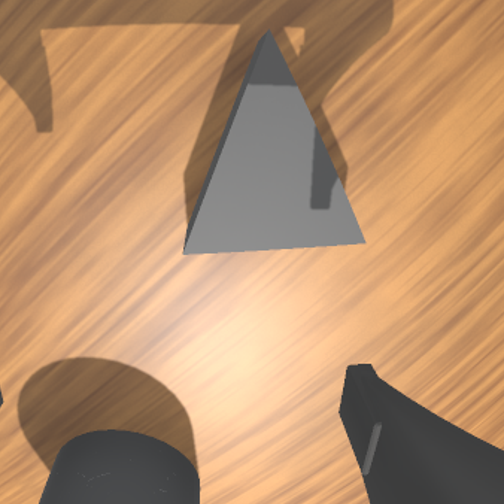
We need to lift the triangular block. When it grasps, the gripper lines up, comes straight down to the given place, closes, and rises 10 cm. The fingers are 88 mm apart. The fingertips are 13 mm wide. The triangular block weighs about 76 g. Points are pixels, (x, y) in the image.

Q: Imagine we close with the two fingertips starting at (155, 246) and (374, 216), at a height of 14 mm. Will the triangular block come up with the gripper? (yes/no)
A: yes
